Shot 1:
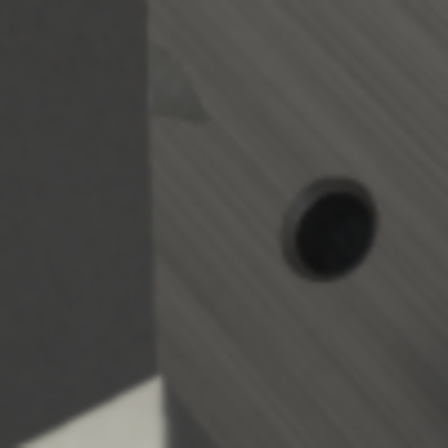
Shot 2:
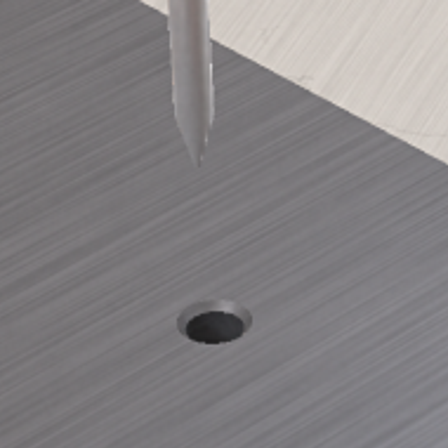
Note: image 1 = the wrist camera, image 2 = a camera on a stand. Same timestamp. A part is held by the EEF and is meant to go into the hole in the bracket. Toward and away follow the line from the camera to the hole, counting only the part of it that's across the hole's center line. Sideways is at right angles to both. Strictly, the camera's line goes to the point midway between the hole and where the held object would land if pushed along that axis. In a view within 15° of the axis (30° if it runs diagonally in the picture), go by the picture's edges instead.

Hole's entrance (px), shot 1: [328, 228]
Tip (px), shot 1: [203, 119]
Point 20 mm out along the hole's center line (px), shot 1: [129, 69]
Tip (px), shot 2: [197, 165]
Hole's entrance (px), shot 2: [214, 321]
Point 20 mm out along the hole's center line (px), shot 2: [200, 69]
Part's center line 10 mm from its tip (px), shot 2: [189, 32]
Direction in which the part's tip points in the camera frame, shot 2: [0.04, 0.70, 0.72]
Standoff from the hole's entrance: 13 mm
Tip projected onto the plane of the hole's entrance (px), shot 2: [207, 323]
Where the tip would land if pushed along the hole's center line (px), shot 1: [326, 218]

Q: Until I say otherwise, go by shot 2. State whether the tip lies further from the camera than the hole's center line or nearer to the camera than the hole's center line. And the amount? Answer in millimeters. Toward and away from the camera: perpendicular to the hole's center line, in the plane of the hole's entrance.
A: 0 mm
